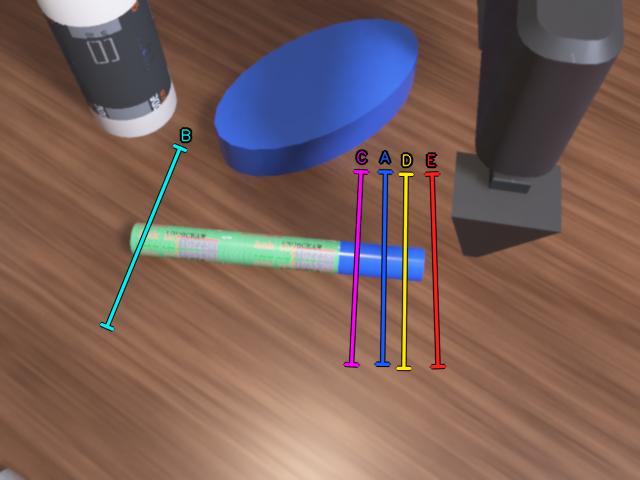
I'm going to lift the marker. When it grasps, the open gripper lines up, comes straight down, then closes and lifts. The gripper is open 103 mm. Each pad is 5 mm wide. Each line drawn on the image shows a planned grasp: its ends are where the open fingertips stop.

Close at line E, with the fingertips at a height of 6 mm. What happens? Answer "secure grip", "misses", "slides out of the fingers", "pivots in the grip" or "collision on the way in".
misses
